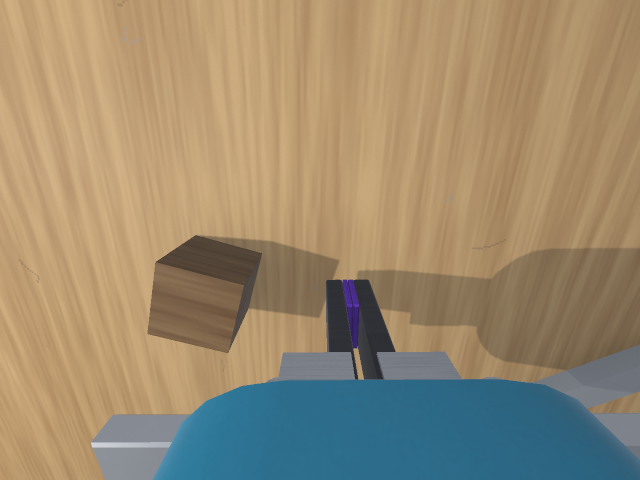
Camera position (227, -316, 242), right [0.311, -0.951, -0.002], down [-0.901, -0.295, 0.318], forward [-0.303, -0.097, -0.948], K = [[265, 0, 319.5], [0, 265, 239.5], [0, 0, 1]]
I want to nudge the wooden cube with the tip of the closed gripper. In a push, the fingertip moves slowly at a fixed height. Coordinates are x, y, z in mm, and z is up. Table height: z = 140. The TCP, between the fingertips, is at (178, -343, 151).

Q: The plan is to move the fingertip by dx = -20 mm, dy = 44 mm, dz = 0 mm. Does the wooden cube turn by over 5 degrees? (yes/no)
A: yes

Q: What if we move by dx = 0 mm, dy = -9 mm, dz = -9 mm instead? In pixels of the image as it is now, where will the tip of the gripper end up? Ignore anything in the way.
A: (364, 293)

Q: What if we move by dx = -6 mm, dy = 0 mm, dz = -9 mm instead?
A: (340, 300)
